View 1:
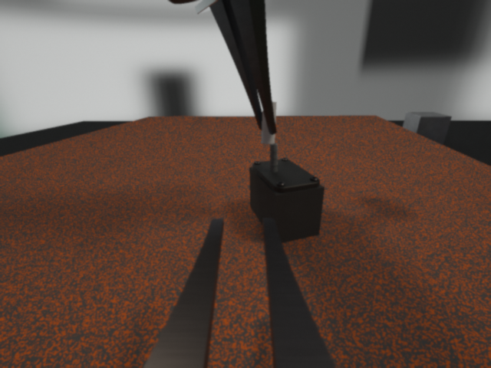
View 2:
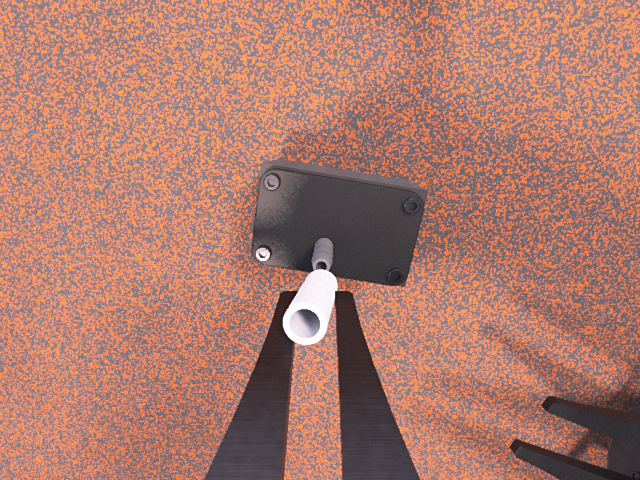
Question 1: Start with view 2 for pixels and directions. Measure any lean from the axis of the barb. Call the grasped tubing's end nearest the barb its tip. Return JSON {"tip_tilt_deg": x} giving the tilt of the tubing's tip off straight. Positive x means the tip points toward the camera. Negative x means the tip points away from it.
{"tip_tilt_deg": -5}
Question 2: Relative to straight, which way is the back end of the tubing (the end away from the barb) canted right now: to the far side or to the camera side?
Camera side
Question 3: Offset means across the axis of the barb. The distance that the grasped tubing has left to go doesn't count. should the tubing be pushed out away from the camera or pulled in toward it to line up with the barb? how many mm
pulled in toward the camera, 6 mm
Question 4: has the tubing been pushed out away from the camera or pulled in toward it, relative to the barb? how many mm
pushed out away from the camera, 6 mm
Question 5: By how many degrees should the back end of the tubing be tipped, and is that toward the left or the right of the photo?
5°, toward the right.
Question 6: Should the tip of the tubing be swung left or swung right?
It should be swung left.
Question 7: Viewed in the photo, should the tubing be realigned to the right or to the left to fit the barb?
Left
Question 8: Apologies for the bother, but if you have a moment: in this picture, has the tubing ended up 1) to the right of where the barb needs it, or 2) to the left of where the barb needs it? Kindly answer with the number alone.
1
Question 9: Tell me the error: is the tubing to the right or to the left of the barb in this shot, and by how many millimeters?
To the right, 1 millimeter
